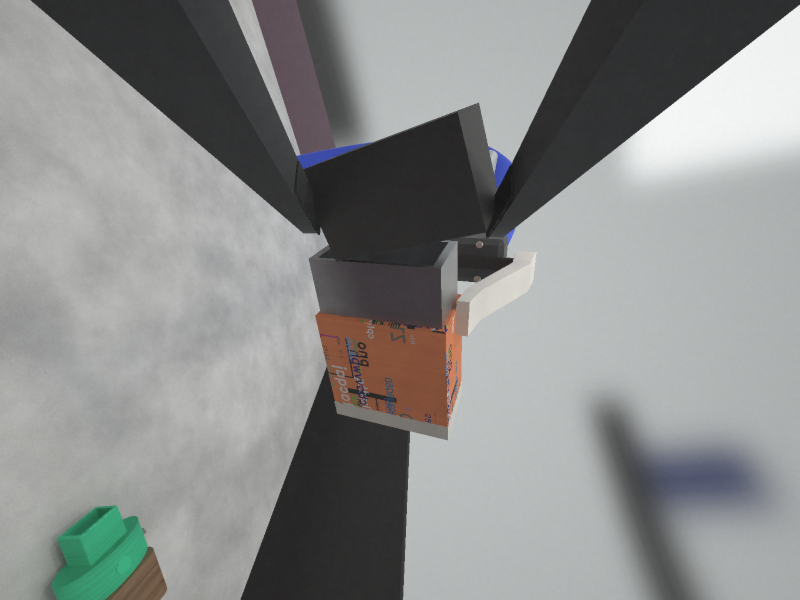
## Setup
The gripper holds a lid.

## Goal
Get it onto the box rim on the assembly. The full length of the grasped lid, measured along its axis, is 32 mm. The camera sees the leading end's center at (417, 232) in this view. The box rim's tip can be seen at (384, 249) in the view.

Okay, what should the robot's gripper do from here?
Swing the lid's back end 14° right and 3° closer to the camera, pivoting on its leading end. Move the lid 12.7 mm left and 5.3 mm farther from the camera. Then guide it straight on.
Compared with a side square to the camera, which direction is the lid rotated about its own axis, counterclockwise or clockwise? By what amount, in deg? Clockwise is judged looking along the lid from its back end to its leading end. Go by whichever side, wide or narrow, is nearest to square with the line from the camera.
clockwise, 24°
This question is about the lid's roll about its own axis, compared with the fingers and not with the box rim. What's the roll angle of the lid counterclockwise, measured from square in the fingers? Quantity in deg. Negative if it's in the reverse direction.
-21
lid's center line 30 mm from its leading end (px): (388, 145)
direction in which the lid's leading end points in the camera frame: [0.32, 0.85, 0.42]
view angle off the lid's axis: 75°
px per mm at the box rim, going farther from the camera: 1.0
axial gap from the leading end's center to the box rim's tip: 7.5 mm
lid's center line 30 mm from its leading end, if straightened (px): (412, 140)
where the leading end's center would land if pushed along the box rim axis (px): (418, 252)
